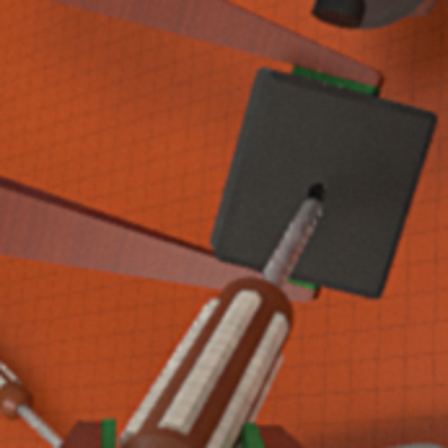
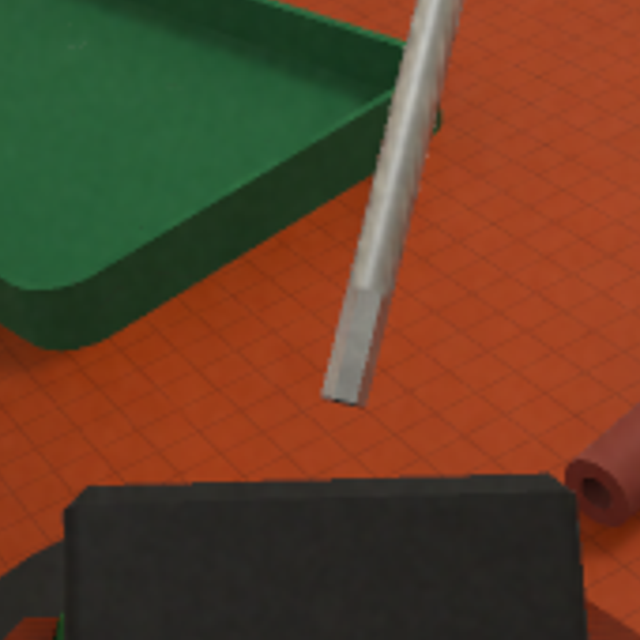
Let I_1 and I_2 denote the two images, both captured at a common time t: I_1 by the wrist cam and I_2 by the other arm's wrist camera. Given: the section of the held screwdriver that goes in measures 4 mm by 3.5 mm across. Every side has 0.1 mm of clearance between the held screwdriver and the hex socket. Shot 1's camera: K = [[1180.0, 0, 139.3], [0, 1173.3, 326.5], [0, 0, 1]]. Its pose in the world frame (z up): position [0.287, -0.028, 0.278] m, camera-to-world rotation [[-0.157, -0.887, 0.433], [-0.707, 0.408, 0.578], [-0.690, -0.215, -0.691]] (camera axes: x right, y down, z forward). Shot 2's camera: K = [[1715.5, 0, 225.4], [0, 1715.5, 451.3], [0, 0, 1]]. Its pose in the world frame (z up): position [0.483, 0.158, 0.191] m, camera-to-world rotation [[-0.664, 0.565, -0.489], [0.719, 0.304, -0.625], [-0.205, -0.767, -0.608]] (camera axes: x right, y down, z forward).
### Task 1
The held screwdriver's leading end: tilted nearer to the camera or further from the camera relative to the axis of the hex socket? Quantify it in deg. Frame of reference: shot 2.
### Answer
15° further
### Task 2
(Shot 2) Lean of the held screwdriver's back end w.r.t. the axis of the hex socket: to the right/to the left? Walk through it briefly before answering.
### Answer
Leading end at (342, 403)
30 mm back along its center line: (424, 65)
If it were straight, that would be at (327, 87)
The difference has a component of 95.5 px to the right
At about 11.32 px/mm, that's 95.5 / 11.32 = 8.4 mm
Its back end leans asin(8.4 / 30) = 16° that way, so its leading end points to the left
=> Right
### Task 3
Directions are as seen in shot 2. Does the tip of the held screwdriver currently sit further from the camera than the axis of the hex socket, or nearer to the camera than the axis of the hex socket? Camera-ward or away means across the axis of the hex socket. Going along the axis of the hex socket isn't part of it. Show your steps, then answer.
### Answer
Shot 2: leading end at (342, 403), hex socket at (321, 518)
Shot 1: leading end at (312, 208), hex socket at (318, 193)
Let g be the gap along the axis, d the offset away from shot 2's camera, and s the offset to the right in shot 2
s ≈ 2.3 mm
In shot 2 it looks 9.9 mm out along the axis: 0.98 g - 0.21 d = 9.9
In shot 1 it looks 1.1 mm out along the axis: 0.22 g + 0.91 d + 0.34 s = 1.1
Solving: g = 9.7 mm, d = -2.0 mm
=> Nearer
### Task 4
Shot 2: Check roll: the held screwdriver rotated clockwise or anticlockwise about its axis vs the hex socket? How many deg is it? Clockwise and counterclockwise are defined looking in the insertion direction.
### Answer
Can't tell exactly from this view: probably between 23° clockwise and 8° anticlockwise. A closer look or another angle would help.
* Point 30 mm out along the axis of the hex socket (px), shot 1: (346, 217)
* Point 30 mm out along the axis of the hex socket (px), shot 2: (306, 195)
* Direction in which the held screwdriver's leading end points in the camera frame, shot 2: [-0.23, 0.97, 0.03]
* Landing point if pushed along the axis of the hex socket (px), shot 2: (348, 512)
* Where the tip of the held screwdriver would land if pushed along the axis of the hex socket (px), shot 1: (304, 200)
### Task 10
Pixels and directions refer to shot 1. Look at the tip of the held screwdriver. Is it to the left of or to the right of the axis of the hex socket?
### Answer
Left
